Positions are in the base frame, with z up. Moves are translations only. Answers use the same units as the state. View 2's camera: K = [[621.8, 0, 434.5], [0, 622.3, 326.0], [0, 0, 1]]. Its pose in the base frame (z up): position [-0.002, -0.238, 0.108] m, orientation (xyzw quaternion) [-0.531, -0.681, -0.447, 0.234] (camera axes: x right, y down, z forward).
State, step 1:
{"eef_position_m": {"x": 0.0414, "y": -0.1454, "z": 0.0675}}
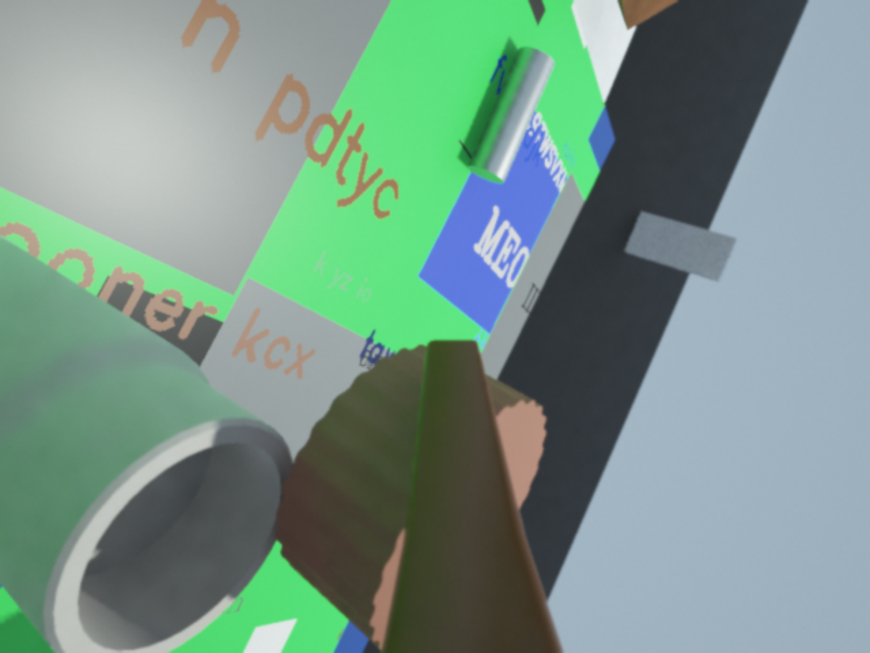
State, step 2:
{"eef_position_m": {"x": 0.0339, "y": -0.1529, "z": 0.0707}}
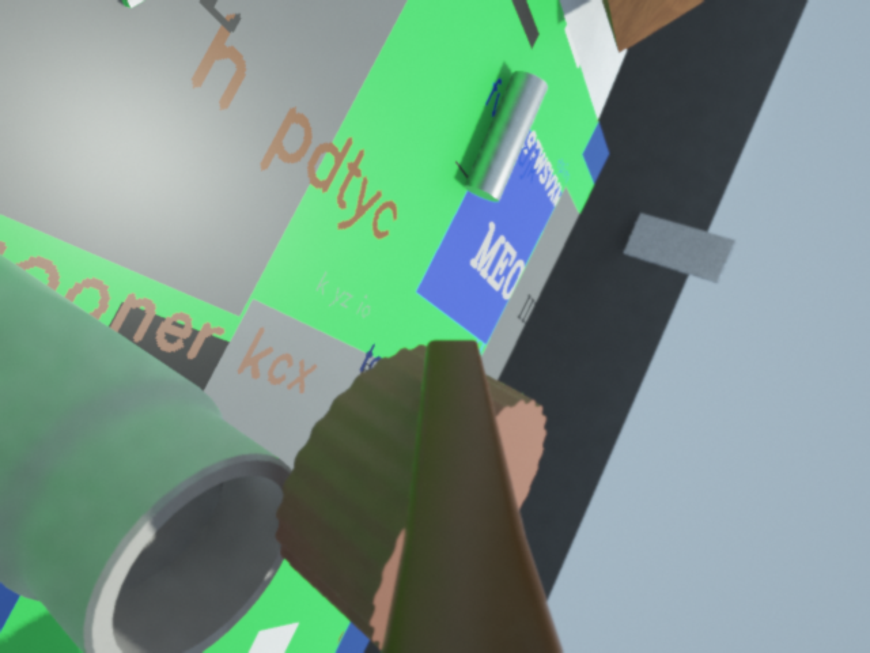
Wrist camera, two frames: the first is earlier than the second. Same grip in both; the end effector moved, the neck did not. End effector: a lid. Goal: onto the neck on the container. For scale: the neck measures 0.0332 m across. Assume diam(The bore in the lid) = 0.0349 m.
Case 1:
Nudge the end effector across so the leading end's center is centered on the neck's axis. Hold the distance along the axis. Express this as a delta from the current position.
{"x": 0.0154, "y": -0.0232, "z": 0.0000}
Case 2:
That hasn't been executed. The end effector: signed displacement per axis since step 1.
{"x": -0.0075, "y": -0.0075, "z": 0.0032}
